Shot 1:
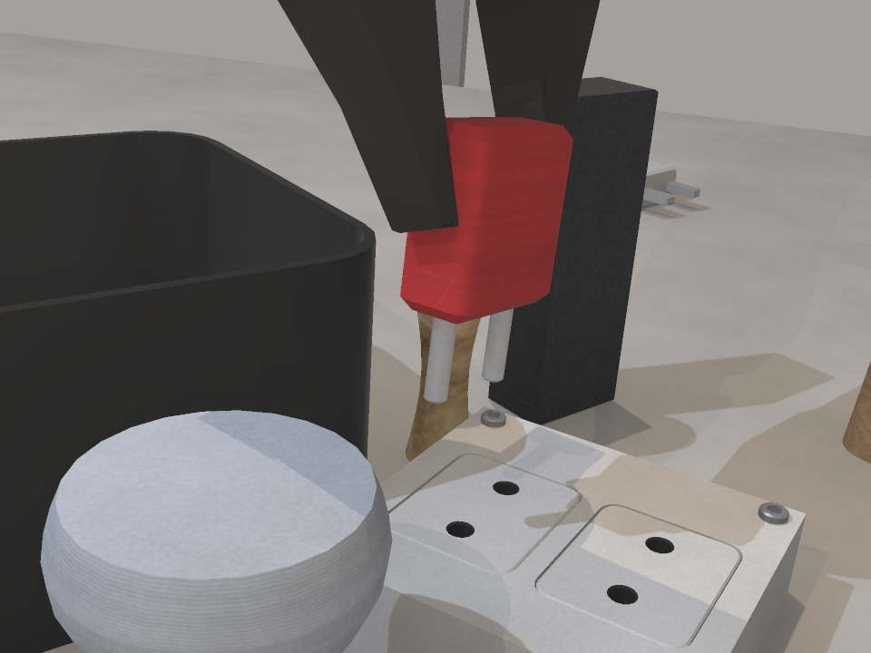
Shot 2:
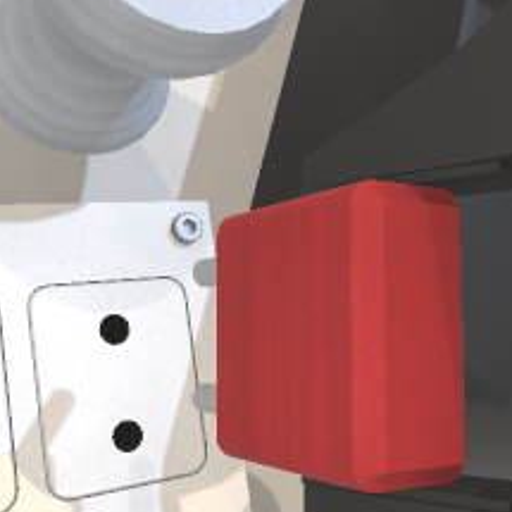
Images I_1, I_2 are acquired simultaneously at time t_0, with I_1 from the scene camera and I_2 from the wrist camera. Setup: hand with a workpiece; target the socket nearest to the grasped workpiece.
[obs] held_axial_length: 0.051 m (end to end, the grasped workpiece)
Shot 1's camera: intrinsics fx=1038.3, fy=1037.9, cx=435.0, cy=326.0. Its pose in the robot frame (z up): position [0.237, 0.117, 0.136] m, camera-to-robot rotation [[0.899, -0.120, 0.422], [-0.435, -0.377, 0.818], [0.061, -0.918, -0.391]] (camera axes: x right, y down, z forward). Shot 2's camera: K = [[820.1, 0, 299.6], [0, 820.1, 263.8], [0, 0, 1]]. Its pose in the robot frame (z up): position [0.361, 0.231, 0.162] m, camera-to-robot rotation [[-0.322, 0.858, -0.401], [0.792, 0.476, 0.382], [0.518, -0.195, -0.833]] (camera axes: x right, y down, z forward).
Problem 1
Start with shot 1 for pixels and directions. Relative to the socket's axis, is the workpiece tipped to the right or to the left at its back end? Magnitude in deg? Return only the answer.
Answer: right, 3°

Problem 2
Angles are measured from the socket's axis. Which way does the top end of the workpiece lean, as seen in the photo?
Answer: Right

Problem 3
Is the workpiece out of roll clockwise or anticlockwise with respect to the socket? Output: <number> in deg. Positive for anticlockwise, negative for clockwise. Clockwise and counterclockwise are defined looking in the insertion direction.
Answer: -6

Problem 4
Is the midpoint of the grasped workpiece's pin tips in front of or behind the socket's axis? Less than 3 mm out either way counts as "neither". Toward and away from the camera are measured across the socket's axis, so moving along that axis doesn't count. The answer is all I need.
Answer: neither

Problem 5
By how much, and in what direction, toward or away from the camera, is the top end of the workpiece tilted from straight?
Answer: 6° away from the camera
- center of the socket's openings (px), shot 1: [484, 507]
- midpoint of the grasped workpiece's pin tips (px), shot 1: [464, 389]
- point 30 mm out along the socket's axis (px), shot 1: [496, 375]
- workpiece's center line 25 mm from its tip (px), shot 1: [481, 263]
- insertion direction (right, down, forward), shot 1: [-0.06, 0.92, 0.39]
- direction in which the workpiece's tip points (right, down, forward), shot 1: [-0.12, 0.95, 0.29]
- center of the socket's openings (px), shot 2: [121, 382]
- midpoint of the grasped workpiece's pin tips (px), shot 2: [203, 334]
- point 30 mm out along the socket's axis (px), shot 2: [189, 367]
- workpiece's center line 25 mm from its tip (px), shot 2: [289, 334]
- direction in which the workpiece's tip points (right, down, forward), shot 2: [-0.54, 0.07, 0.84]
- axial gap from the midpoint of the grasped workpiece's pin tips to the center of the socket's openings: 27.5 mm
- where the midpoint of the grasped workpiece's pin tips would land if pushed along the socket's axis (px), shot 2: [140, 353]
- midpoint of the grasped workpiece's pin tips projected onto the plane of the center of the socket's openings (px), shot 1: [454, 511]

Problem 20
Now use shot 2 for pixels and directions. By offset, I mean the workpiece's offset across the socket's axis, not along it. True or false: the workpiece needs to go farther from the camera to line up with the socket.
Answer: False
